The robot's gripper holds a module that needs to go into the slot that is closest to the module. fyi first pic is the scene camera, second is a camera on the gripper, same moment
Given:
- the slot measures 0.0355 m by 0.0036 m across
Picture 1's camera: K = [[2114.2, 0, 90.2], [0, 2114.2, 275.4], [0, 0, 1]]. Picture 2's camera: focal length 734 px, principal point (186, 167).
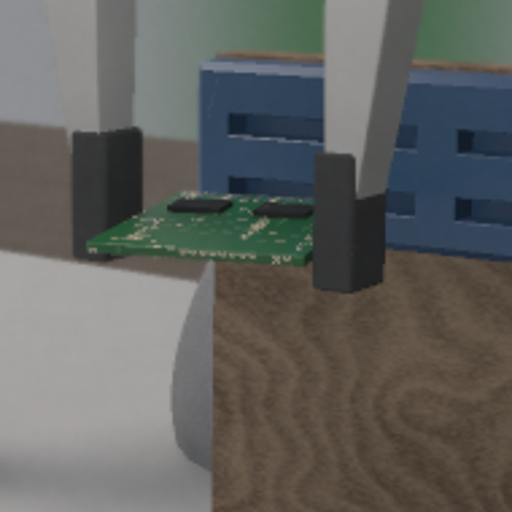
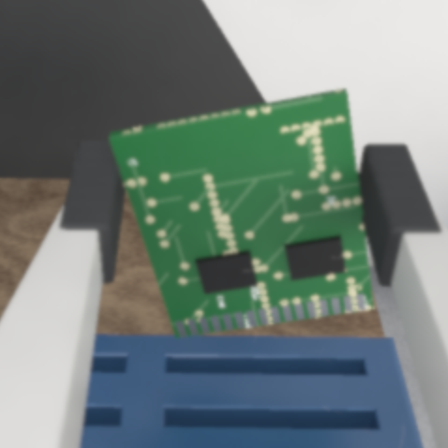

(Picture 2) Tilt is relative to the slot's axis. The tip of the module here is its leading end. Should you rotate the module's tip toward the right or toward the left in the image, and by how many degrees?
Toward the left, 13°

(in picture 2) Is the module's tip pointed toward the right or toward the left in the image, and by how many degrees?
Toward the right, 13°
